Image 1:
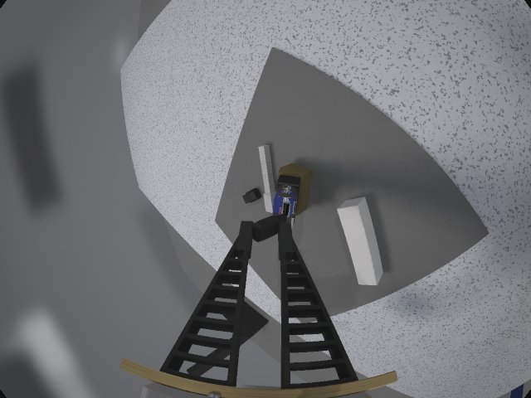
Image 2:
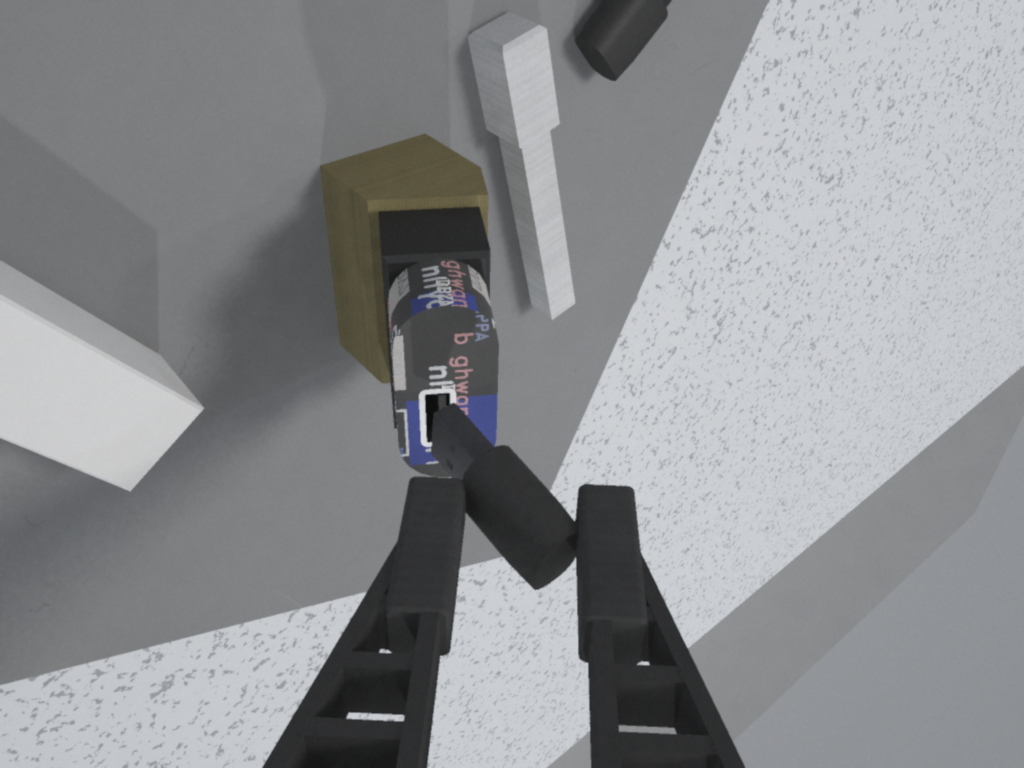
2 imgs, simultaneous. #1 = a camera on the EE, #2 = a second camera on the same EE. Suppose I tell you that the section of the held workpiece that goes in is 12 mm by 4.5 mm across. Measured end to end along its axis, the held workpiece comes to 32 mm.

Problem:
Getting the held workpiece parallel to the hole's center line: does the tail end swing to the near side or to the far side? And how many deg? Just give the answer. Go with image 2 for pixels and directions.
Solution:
Near side, 15°

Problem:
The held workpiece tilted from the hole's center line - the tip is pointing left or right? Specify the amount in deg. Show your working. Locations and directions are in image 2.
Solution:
Tip at [441, 427]
30 mm back along its center line: [551, 553]
If it were straight, that would be at [460, 563]
The difference has a component of 94.1 px right
At about 6.46 px/mm, that's 94.1 / 6.46 = 14.6 mm
Its tail end leans asin(14.6 / 30) = 29° that way, so its tip points left
So: Left, 29°

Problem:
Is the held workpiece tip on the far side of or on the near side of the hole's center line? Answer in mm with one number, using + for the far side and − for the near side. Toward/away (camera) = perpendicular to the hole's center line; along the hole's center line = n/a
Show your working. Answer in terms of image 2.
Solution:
Image 2: tip at [441, 427], hole at [438, 418]
Image 1: tip at [284, 220], hole at [286, 209]
Let g be the gap along the axis, d the offset away from image 2's camera, and s the offset to the right in image 2
s ≈ 0.4 mm
In image 2 it looks 1.8 mm out along the axis: 0.67 g + 0.74 d = 1.8
In image 1 it looks 9.3 mm out along the axis: 0.56 g - 0.81 d + 0.16 s = 9.3
Solving: g = 8.7 mm, d = -5.4 mm
So: -5.4
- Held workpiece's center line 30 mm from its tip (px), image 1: [258, 231]
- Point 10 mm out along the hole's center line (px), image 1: [284, 216]
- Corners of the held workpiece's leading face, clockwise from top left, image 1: [283, 213], [287, 215], [284, 228], [280, 226]
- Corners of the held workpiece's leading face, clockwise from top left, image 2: [432, 412], [454, 400], [450, 441], [429, 453]
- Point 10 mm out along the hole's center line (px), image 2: [443, 455]
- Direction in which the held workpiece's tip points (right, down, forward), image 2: [-0.62, -0.65, 0.44]
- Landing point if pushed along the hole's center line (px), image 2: [437, 395]
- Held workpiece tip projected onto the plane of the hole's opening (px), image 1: [285, 214]
